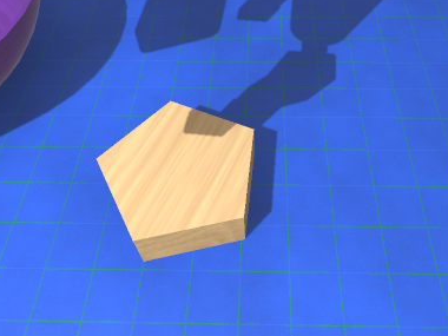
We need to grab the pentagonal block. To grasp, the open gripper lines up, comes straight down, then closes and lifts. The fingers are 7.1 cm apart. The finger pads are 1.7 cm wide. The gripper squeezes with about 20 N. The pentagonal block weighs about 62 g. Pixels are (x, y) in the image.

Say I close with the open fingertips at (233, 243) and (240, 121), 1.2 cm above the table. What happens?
It's held firmly, and lifts cleanly.
